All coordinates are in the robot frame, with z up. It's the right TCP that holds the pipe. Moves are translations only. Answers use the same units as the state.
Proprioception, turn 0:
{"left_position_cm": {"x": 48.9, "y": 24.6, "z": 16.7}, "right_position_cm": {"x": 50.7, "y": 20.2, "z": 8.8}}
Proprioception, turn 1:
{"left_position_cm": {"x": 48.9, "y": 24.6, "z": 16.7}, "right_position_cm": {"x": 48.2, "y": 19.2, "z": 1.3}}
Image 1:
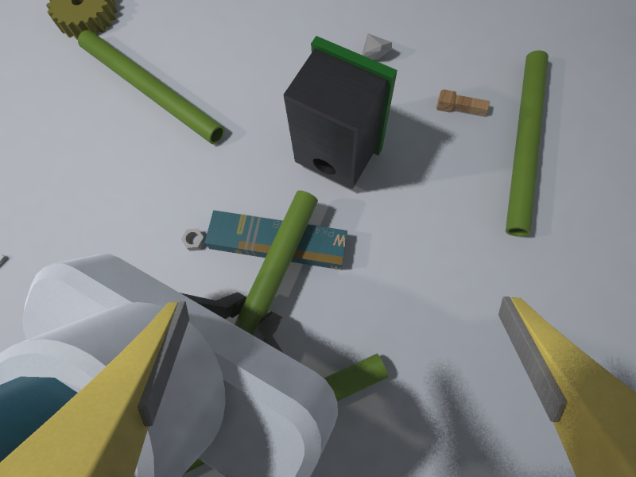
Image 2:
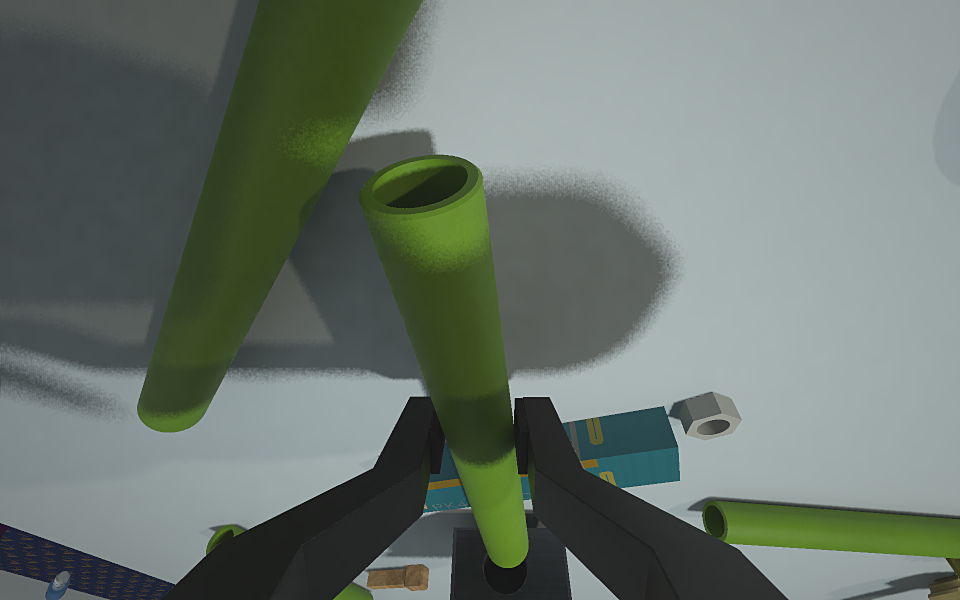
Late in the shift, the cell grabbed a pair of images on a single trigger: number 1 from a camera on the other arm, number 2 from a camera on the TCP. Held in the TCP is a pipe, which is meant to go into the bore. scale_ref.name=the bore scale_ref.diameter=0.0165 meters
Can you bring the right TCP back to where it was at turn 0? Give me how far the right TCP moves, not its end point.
{"x": 2.5, "y": 1.0, "z": 7.5}
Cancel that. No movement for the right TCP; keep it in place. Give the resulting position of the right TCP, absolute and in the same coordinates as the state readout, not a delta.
{"x": 48.2, "y": 19.2, "z": 1.3}
